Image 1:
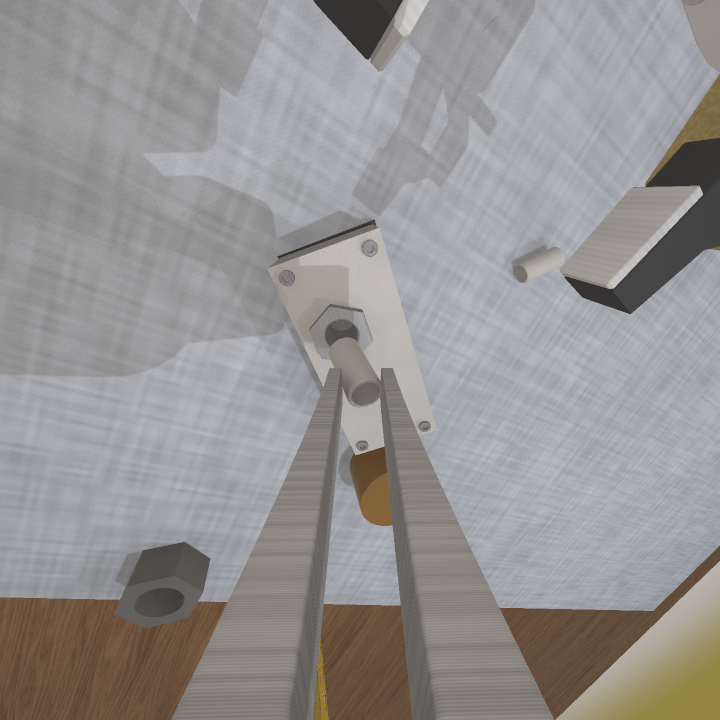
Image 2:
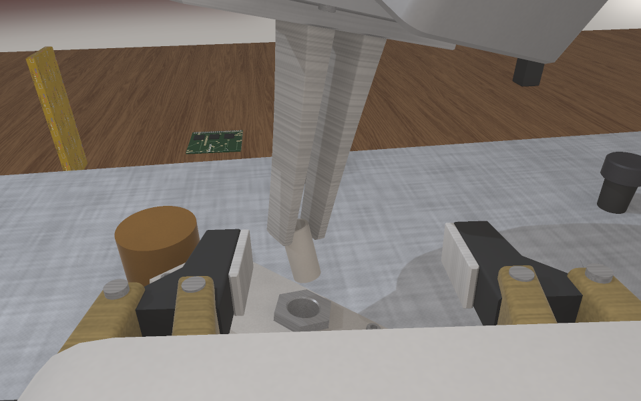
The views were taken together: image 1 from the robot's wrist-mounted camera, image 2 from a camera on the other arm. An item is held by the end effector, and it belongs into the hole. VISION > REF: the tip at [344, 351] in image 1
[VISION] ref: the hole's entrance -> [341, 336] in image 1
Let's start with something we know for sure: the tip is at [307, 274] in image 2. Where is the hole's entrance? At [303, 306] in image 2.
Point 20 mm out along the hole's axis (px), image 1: [341, 358]
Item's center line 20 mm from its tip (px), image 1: [362, 387]
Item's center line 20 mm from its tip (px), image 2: [295, 231]
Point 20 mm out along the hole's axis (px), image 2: [308, 266]
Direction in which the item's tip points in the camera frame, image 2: [0.22, 0.90, 0.38]
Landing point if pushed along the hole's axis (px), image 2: [303, 309]
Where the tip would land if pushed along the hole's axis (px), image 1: [343, 333]
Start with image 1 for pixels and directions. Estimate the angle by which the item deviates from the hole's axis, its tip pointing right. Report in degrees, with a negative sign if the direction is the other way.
-15
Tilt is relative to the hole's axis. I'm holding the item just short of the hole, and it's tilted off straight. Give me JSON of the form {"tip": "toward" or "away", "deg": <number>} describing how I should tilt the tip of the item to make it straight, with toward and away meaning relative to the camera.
{"tip": "away", "deg": 10}
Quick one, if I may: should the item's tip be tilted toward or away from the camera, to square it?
Away
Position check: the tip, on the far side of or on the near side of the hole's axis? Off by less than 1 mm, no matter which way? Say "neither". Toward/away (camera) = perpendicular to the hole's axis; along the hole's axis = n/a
Near side
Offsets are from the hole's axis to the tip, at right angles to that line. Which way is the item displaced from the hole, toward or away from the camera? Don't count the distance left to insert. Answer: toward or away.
toward
